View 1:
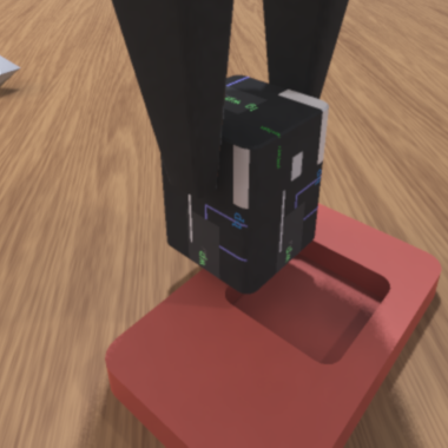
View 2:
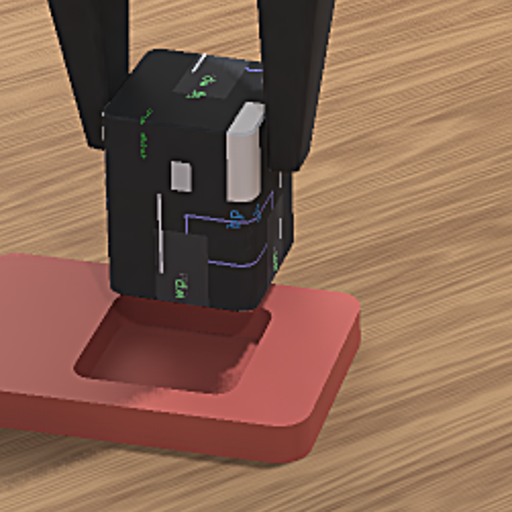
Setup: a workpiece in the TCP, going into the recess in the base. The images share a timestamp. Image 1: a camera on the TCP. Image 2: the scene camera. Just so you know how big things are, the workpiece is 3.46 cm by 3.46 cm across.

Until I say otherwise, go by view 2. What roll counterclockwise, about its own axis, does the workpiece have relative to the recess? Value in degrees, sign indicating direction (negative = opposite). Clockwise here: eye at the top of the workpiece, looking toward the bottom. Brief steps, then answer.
Across its bottom, its midline runs from [133, 255] to [273, 276]
Matched to the recess, that would run from [132, 256] to [273, 275]
So it's rolled about 1° clockwise
=> -1
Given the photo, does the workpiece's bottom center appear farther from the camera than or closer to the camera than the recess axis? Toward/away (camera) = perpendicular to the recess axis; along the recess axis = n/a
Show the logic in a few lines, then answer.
View 2: bottom at [203, 265], recess at [174, 341]
View 1: bottom at [241, 238], recess at [308, 288]
Let g be the gap along the axis, d the offset away from view 2's camera, and s the offset to the right in view 2
s ≈ 7.2 mm
In view 2 it looks 17.0 mm out along the axis: 0.84 g + 0.54 d = 17.0
In view 1 it looks -21.8 mm across the axis (right is positive): -0.98 d + 0.18 s = -21.8
Solving: g = 5.1 mm, d = 23.6 mm
=> Farther
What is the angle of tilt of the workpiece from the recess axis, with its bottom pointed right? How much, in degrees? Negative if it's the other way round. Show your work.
Bottom at [203, 265]
30 mm back along its center line: [200, 151]
If it were straight, that would be at [198, 150]
The difference has a component of 1.9 px right
At about 4.52 px/mm, that's 1.9 / 4.52 = 0.4 mm
Its top leans asin(0.4 / 30) = 1° that way, so its bottom points left
=> -1
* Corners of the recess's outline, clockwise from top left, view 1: [217, 295], [292, 229], [396, 282], [331, 371]
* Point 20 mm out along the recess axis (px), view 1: [313, 234]
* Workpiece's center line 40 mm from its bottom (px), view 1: [243, 123]
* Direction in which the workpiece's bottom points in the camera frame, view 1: [-0.02, 0.89, 0.46]
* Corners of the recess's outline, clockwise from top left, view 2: [120, 289], [276, 309], [231, 396], [67, 375]
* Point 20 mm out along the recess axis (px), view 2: [170, 264]
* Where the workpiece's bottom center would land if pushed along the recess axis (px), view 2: [203, 285]
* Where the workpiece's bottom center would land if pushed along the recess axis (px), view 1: [241, 251]
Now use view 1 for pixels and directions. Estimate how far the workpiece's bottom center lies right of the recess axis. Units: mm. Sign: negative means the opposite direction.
-20.5
